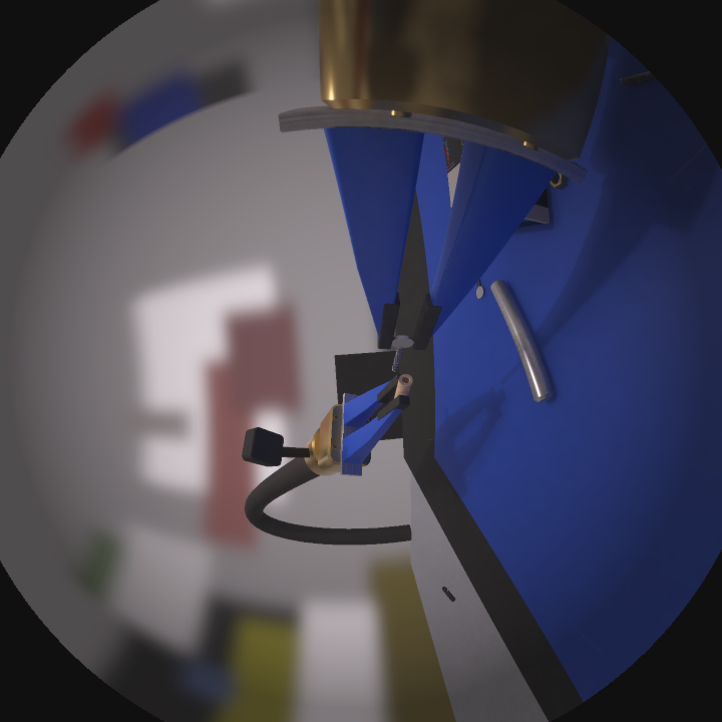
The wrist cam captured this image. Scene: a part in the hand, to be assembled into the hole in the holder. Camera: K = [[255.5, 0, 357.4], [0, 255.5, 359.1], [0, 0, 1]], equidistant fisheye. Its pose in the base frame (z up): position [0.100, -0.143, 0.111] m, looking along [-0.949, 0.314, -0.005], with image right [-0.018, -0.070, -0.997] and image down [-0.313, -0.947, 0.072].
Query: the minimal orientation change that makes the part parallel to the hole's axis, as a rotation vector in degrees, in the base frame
[0, -1, 3]

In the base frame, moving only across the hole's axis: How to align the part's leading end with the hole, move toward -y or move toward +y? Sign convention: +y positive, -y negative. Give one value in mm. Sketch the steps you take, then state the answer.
Move to the right ≈ 9.1 mm, along [0.07, -0.34, -0.94]
Move further from the camera ≈ -5.7 mm, along [-0.25, 0.90, -0.35]
y: 9.1 × -0.34 + -5.7 × 0.9 = -8.2 mm
Final answer: -8.2

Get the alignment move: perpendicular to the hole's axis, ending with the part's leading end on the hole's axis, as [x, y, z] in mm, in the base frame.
[2.1, -8.3, -6.5]

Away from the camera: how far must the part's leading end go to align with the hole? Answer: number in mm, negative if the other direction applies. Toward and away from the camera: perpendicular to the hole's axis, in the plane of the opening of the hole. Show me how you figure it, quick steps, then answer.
Leading end at [394, 369], hole at [405, 379]
Gap along the axis ≈ 0.2 mm
Pushed straight in, it lands at [394, 369]
Its miss has a component of 7.2 px further from the camera
Scale that way ≈ 1.25 px/mm
Offset = 7.2 / 1.25 = 5.8 mm
Final answer: -5.8

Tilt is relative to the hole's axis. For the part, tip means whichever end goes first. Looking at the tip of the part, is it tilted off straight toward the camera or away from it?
Away

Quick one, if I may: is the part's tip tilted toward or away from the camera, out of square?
Away

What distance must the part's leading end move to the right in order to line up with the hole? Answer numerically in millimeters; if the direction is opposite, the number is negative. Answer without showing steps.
9.1
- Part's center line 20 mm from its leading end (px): [399, 353]
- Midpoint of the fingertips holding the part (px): [401, 343]
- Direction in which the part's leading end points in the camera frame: [-0.01, 0.52, 0.86]
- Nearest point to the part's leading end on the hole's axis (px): [405, 379]
